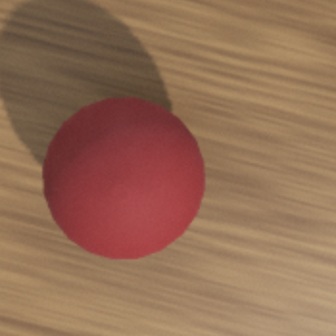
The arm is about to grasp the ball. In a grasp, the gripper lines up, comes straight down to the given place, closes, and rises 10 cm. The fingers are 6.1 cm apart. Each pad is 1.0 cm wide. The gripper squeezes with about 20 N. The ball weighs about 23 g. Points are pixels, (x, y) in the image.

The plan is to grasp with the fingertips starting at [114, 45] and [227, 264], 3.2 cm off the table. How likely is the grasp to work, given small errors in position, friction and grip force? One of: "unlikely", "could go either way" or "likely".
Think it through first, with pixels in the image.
Way in: clear.
The fingers overlap it by 0.8 cm from their tips.
They meet a corner or a slope.
That's too steep for friction to hold.
Answer: unlikely
